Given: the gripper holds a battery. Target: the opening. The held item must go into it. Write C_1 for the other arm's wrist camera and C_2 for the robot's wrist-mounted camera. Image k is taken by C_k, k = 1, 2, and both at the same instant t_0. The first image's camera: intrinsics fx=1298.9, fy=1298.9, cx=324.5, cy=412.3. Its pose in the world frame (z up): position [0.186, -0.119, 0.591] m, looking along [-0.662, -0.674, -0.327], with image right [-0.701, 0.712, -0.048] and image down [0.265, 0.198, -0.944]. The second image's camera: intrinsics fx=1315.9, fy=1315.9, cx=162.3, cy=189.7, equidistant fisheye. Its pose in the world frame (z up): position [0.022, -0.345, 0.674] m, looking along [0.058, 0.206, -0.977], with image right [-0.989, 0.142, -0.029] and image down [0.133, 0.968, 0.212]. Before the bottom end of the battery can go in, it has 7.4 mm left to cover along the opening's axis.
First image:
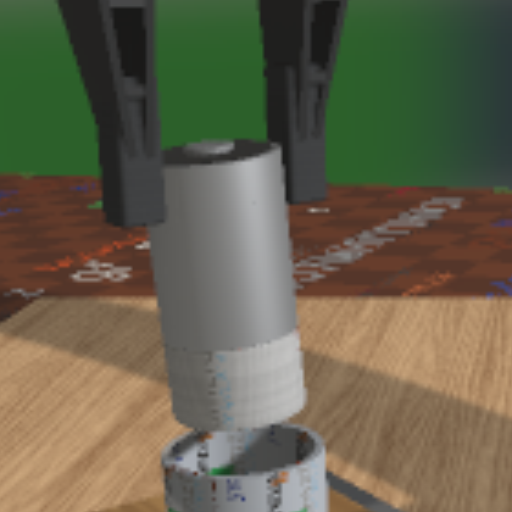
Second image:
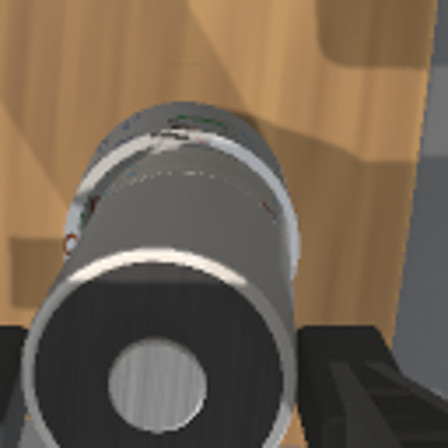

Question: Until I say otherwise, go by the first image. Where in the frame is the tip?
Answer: (239, 407)
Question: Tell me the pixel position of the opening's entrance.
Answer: (242, 447)
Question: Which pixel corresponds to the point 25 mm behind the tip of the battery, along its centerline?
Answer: (224, 284)
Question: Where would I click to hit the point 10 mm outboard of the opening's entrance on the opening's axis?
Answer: (239, 399)
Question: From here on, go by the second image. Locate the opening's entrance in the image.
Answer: (181, 246)
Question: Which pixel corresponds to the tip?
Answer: (190, 245)
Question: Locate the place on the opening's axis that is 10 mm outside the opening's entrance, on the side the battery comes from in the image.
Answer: (180, 266)
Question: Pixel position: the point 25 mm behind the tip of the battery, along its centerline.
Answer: (176, 302)
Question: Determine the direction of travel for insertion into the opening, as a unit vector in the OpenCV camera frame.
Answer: [0.03, -0.21, 0.98]
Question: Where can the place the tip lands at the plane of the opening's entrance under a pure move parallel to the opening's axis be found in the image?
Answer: (190, 231)
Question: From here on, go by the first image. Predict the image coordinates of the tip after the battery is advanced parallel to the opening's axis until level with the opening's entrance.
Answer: (242, 443)
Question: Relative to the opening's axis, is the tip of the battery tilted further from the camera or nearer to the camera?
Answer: Further
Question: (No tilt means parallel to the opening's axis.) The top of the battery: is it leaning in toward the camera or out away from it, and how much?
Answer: In toward the camera, 2 degrees
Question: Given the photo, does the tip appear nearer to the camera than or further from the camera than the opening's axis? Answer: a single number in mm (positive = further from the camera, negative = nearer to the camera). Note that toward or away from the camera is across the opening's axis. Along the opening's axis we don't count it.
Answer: 2
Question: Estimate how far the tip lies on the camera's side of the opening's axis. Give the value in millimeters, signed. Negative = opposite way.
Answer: -2
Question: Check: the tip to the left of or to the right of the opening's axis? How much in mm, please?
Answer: 0 mm
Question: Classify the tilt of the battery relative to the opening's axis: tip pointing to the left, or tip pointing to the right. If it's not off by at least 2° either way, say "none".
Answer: Right
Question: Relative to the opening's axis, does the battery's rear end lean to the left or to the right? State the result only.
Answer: Left
